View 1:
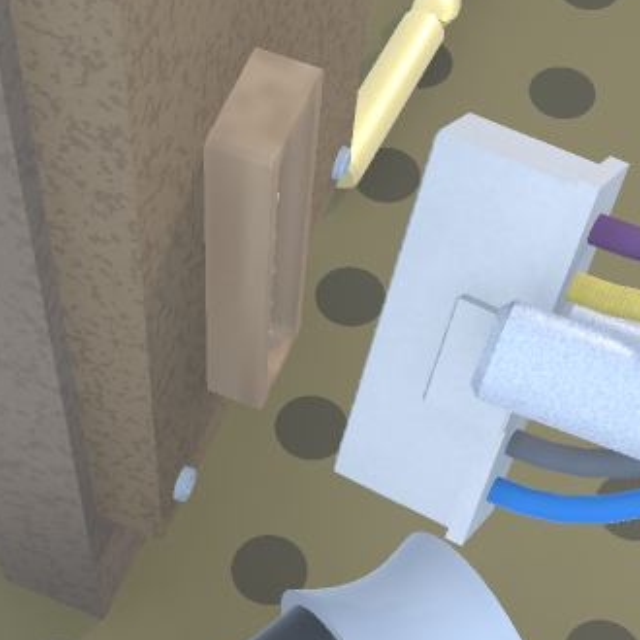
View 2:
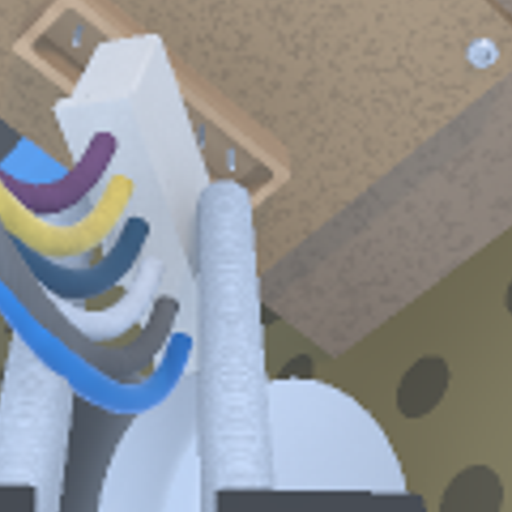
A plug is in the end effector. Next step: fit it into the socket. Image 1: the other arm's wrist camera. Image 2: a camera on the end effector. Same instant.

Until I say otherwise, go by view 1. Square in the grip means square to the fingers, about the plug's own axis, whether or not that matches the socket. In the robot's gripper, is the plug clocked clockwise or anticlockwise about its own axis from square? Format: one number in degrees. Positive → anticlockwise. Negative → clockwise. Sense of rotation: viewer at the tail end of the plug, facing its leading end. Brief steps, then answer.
Across its leading end, its midline runs from (347, 457) to (453, 119)
Square in the fingers, that would run from (326, 471) to (473, 115)
So it's rolled about 18° anticlockwise
Final answer: 18
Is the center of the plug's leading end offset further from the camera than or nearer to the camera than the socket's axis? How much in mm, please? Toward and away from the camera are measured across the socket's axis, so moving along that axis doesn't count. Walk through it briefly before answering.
View 1: leading end at (396, 301), socket at (288, 258)
View 2: leading end at (173, 164), socket at (155, 113)
Let g be the gap along the axis, d the offset away from view 1's camera, and s the offset downward in view 1
s ≈ 0.5 mm
In view 1 it looks 12.0 mm out along the axis: 0.98 g + 0.19 d = 12.0
In view 2 it looks 2.9 mm across the axis (right is positive): 1.0 d - 0.06 s = 2.9
Solving: g = 11.7 mm, d = 2.9 mm
Final answer: 2.9 mm further
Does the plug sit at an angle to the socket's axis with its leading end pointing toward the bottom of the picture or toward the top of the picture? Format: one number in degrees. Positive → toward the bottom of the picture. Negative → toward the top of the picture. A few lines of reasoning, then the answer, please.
Leading end at (396, 301)
10 mm back along its center line: (482, 340)
If it were straight, that would be at (487, 334)
The difference has a component of 7.9 px toward the bottom of the picture
At about 10.11 px/mm, that's 7.9 / 10.11 = 0.8 mm
Its tail end leans asin(0.8 / 10) = 5° that way, so its leading end points toward the top of the picture
Final answer: -5
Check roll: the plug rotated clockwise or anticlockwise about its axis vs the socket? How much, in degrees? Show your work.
Across its leading end, its midline runs from (347, 457) to (453, 119)
Matched to the socket, that would run from (391, 404) to (402, 172)
So it's rolled about 31° clockwise
Final answer: 31 degrees clockwise
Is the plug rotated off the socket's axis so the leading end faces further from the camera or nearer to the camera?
further
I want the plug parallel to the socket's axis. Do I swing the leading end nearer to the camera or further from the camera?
nearer
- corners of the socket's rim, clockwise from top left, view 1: (316, 92), (295, 331), (266, 392), (279, 164)
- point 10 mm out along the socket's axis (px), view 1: (379, 291)
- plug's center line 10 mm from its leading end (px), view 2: (156, 212)
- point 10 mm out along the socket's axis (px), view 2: (152, 151)
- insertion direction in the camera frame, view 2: [0.04, -0.43, 0.90]
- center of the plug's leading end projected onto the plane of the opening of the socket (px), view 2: (175, 118)
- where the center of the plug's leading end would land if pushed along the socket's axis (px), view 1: (291, 265)
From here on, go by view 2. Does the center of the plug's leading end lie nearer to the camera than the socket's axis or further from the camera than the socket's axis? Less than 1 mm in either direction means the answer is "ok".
ok
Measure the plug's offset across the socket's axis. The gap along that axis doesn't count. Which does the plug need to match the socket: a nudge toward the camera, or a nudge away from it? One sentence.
It needs a nudge toward the camera.
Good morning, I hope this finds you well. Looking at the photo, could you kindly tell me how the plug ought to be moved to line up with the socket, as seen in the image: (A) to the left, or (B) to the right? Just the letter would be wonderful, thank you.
A
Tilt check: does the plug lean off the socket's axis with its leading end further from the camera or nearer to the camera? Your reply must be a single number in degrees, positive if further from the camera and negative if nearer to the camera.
-4
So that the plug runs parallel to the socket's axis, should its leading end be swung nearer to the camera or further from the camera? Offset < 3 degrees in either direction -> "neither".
further
